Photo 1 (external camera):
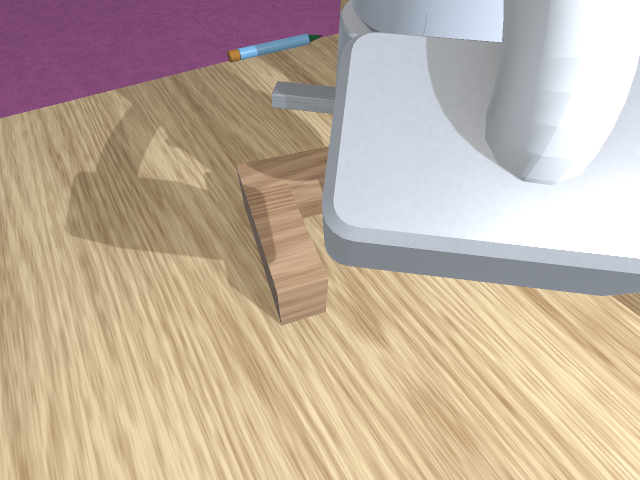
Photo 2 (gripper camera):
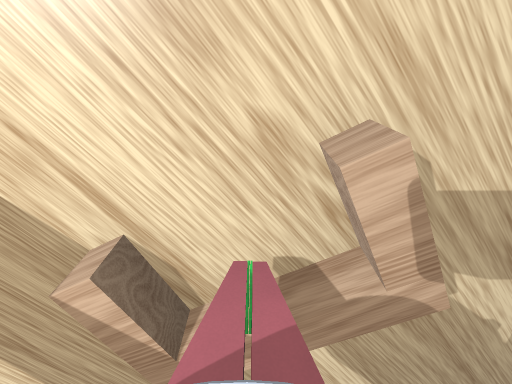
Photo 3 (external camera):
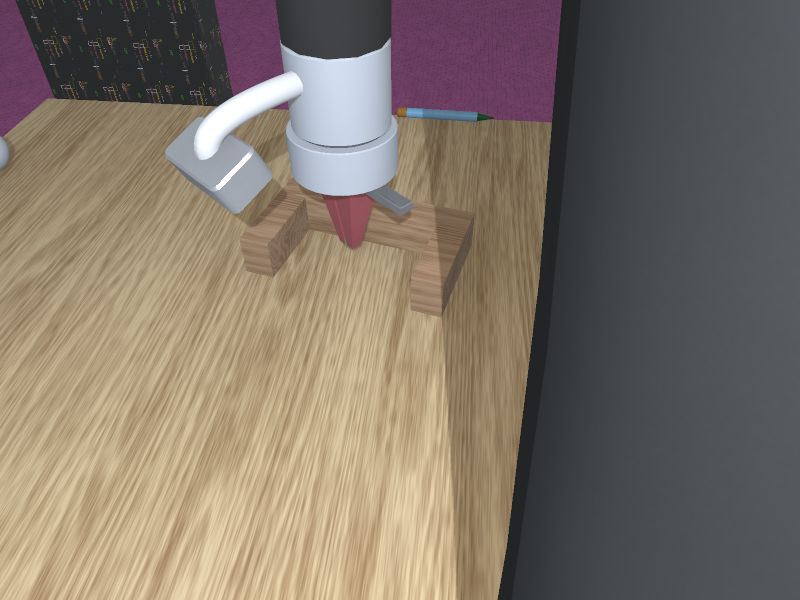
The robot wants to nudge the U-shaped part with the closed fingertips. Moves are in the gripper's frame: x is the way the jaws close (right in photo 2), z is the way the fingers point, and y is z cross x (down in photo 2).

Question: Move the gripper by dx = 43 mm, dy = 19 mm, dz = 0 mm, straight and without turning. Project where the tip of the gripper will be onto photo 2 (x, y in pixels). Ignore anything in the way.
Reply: (340, 300)

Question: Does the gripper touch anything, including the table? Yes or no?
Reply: Yes
